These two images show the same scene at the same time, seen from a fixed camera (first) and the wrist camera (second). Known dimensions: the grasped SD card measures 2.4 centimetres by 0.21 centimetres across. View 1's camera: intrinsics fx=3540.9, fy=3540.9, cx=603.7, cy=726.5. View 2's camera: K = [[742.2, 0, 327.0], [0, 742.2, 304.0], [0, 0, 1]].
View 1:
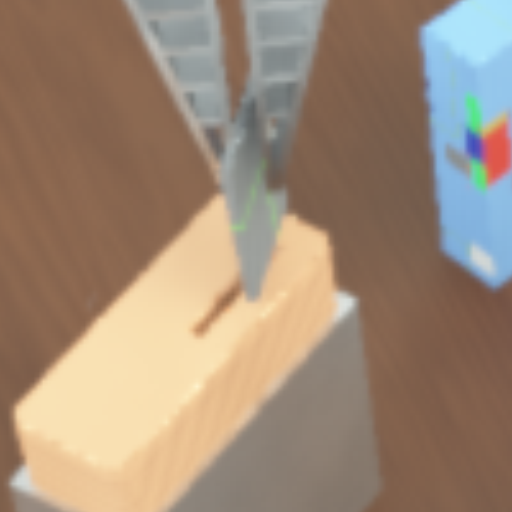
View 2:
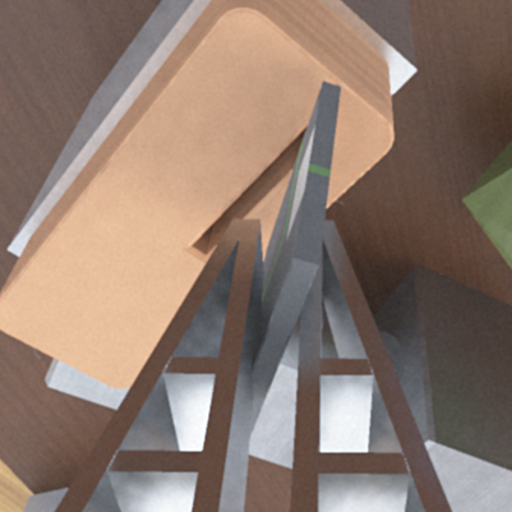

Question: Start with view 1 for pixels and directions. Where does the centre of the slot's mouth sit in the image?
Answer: [236, 287]

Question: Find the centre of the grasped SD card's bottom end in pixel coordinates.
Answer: [267, 253]

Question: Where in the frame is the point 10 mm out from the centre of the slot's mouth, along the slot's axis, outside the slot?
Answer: [229, 248]

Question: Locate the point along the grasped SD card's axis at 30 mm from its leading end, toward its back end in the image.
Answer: [241, 129]

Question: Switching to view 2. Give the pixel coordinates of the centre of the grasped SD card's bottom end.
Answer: [300, 173]

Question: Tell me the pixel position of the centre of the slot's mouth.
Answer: [252, 198]

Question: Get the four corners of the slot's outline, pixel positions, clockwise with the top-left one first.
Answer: [307, 128], [323, 140], [205, 258], [190, 249]

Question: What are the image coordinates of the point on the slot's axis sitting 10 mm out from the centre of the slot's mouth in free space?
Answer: [243, 247]

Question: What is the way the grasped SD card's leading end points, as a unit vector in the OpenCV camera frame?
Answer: [0.07, -0.65, 0.75]

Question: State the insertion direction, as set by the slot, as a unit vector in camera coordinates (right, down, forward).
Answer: [0.03, -0.68, 0.74]

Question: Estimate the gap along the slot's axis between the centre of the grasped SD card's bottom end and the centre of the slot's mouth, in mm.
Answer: 2 mm

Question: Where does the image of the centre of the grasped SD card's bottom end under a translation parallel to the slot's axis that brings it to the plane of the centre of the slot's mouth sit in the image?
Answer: [301, 163]

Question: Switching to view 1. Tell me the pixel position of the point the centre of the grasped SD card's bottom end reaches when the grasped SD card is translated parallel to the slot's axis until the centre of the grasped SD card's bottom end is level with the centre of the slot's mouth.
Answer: [268, 261]

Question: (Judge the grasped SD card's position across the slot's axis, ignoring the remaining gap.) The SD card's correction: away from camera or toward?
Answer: Toward the camera.

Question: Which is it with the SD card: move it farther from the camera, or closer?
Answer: Move it closer to the camera, 5 mm.

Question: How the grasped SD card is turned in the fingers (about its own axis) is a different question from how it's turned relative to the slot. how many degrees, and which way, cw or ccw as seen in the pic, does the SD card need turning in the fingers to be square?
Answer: 17° ccw

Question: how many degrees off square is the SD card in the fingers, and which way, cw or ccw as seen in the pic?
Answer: 17° cw

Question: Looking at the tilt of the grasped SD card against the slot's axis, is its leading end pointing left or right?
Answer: Right

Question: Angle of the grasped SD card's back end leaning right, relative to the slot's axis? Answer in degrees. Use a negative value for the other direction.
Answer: -2

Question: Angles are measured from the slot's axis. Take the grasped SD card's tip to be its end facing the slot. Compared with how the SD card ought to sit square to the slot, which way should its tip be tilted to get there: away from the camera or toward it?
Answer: Away from the camera

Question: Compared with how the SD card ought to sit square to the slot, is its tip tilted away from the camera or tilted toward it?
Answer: Toward it

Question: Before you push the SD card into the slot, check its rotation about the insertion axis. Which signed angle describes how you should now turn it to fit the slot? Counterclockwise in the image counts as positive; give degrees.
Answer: -24°

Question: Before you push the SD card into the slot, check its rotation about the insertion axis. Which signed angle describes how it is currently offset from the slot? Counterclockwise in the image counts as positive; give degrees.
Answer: +24°
